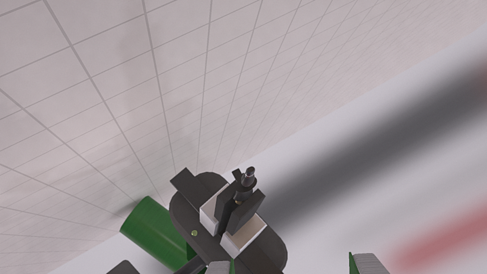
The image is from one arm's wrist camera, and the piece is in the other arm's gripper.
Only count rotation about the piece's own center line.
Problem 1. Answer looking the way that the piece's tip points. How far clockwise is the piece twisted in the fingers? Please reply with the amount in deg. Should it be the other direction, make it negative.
-15.0
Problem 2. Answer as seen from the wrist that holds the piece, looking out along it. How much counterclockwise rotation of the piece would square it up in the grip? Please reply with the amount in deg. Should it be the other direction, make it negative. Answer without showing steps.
-15.0
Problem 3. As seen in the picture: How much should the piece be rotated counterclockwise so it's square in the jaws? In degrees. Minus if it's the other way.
15.0
